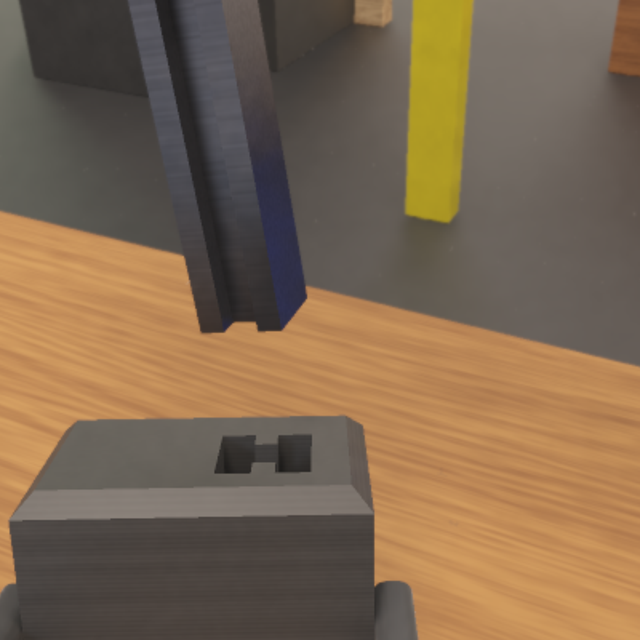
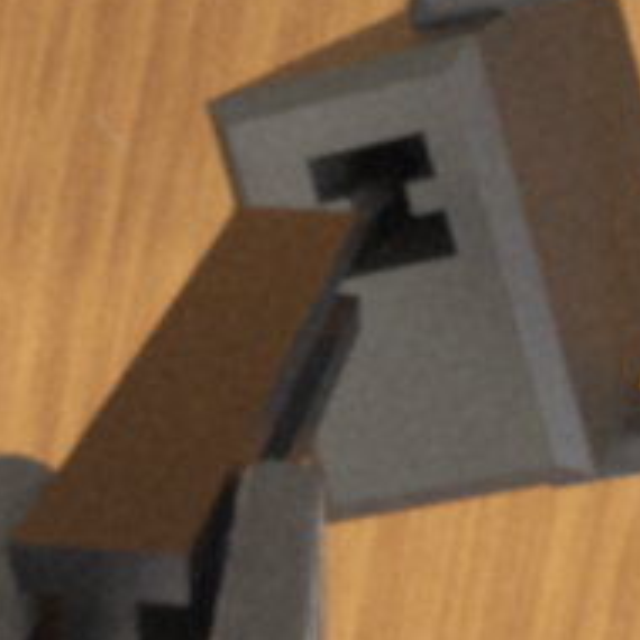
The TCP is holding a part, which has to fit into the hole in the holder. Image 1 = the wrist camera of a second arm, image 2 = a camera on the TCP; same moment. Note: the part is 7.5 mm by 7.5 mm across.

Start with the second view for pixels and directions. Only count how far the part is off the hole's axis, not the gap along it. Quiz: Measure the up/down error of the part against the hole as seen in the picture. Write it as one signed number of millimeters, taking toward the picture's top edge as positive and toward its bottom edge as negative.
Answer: -1.0 mm

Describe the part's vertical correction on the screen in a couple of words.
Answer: Move it up

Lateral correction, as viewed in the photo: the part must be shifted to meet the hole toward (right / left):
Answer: Right

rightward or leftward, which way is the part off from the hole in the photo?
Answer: leftward

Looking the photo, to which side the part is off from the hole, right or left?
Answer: Left

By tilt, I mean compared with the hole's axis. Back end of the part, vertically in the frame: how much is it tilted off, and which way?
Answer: 6°, down

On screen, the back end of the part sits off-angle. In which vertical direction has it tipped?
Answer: Down

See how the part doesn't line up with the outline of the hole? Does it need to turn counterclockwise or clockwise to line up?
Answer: counterclockwise

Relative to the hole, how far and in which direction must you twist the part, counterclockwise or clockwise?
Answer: Twist it 17° counterclockwise.

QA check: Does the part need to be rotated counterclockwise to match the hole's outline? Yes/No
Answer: Yes

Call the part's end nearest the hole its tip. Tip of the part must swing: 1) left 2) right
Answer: 2

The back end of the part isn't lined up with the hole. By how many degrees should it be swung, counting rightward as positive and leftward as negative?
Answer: -7°

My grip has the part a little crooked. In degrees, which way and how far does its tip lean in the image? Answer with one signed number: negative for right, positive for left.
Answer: 7°
